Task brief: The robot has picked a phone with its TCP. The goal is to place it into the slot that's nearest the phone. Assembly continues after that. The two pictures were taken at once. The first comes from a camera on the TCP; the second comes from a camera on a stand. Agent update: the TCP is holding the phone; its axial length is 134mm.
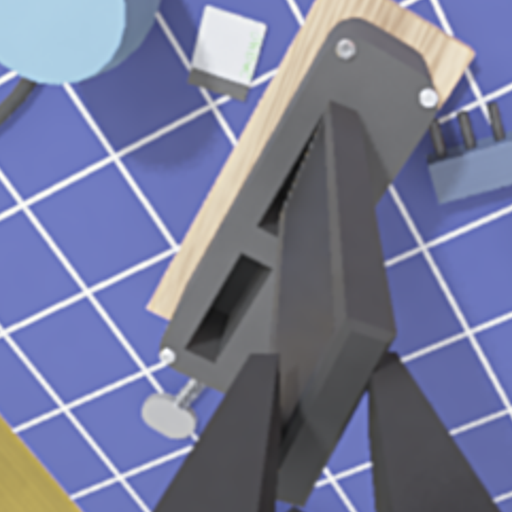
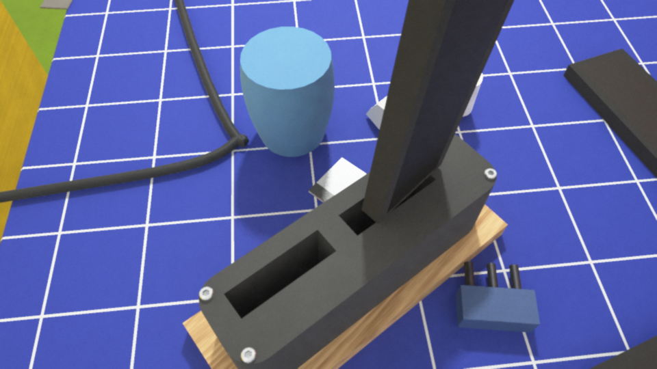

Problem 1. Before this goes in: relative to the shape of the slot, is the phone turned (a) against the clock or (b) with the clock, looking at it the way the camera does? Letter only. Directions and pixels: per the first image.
a
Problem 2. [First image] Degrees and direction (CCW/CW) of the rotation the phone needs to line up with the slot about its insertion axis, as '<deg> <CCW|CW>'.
7 CW
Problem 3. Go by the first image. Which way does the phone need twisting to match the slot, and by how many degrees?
Clockwise, 7°
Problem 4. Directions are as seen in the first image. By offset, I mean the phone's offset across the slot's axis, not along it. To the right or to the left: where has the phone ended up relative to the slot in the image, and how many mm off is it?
To the right, 3.1 mm
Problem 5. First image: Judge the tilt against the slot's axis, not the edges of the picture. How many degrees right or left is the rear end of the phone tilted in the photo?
4° right.
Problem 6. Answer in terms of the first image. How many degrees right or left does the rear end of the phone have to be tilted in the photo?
4° left.
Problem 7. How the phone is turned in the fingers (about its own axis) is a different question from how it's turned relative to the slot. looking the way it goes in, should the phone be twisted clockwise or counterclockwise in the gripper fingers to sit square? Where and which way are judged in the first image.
counterclockwise
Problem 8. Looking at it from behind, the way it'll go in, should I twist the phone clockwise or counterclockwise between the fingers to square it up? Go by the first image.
counterclockwise
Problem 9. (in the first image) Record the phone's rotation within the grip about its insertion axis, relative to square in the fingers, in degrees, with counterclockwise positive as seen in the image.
-23°
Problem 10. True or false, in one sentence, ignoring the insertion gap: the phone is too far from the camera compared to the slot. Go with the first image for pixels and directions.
False, it is not too far from the camera.
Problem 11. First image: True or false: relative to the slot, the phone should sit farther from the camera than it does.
True
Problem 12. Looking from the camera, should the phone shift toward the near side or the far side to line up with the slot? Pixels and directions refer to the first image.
Far side
